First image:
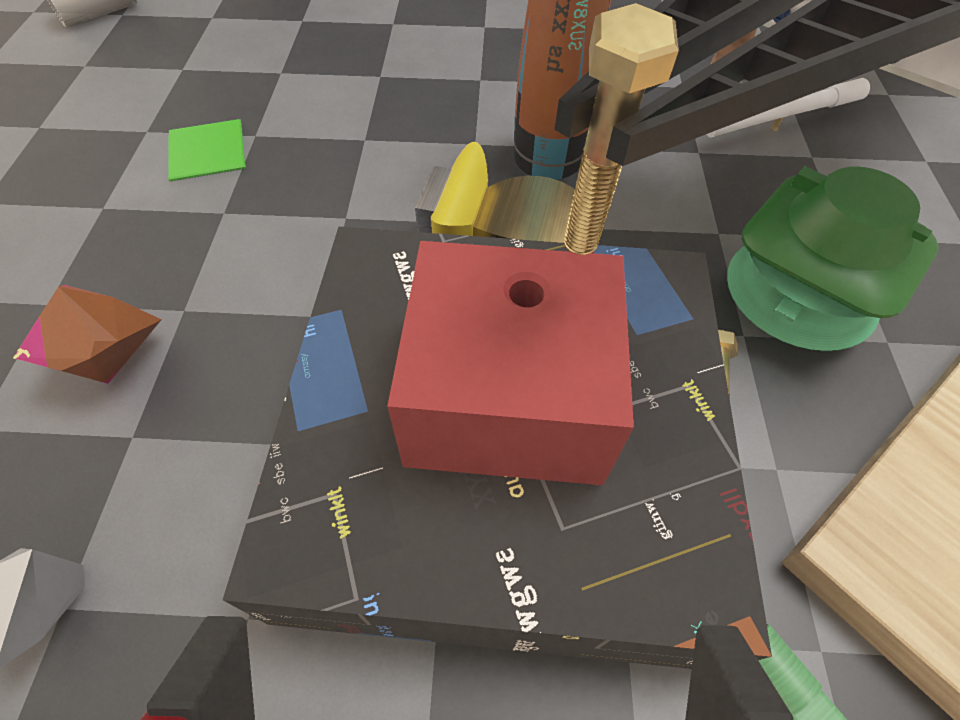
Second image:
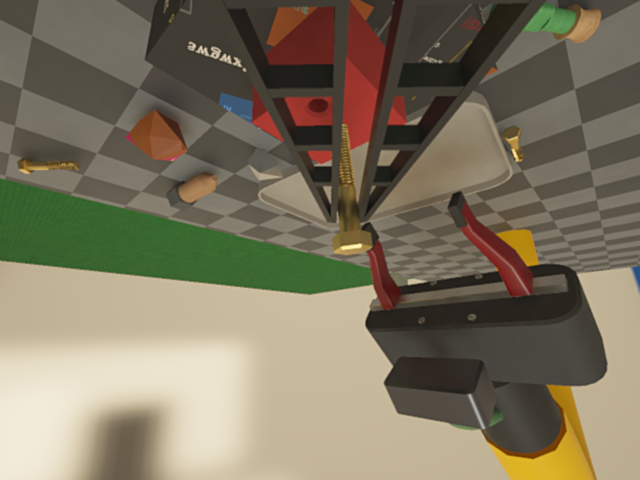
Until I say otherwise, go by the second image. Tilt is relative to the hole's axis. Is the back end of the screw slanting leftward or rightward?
It slants rightward.

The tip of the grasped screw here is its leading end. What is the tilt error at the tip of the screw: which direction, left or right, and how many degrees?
Left, 3.6°

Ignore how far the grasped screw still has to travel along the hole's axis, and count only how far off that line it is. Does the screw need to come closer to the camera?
No.

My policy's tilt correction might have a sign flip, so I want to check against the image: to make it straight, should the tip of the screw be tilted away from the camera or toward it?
The tip should be tilted away from the camera.

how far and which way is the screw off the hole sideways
8 mm right
